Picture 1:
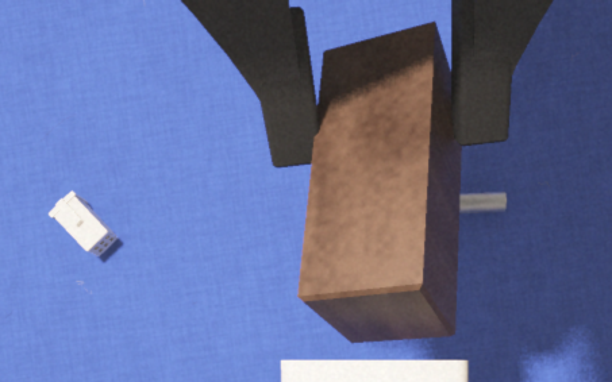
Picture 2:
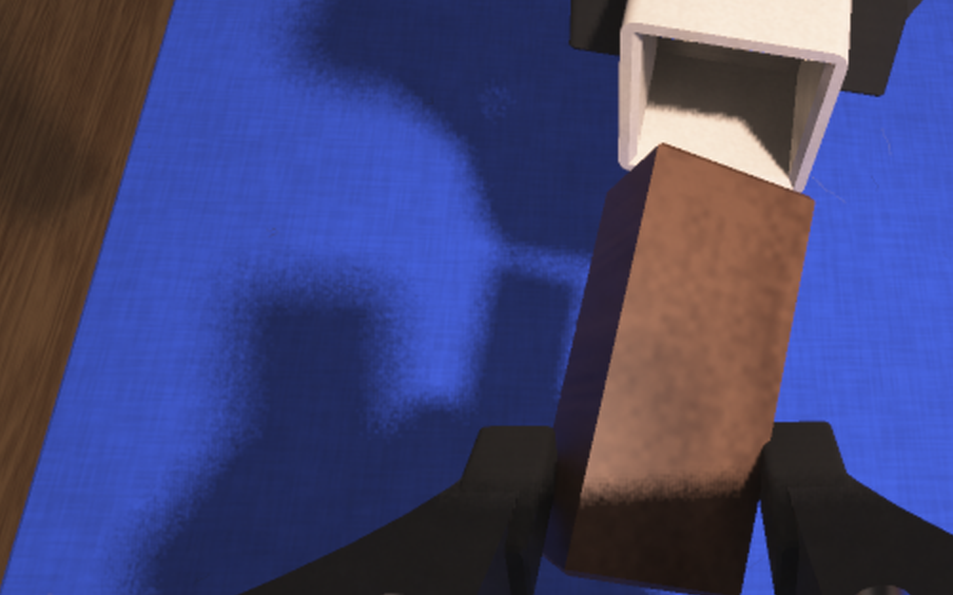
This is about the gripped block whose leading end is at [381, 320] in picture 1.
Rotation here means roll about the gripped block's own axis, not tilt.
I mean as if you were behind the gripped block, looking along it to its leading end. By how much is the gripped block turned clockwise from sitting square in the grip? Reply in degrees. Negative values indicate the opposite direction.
21.7

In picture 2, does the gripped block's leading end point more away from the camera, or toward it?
away

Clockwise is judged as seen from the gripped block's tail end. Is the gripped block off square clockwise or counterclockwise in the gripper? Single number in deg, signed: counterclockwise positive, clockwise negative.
-21.7
